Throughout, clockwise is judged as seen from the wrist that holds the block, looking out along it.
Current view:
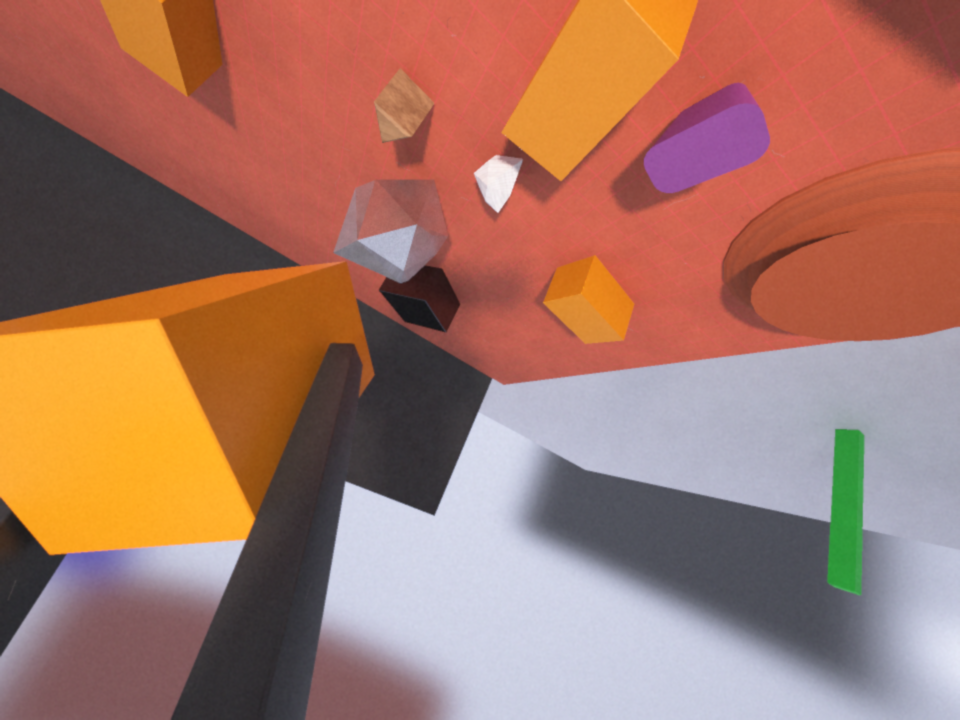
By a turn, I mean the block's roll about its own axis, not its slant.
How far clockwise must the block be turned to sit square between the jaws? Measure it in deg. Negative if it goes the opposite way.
7
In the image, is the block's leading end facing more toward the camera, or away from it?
Away
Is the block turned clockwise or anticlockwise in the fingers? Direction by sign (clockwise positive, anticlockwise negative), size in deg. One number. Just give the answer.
-7
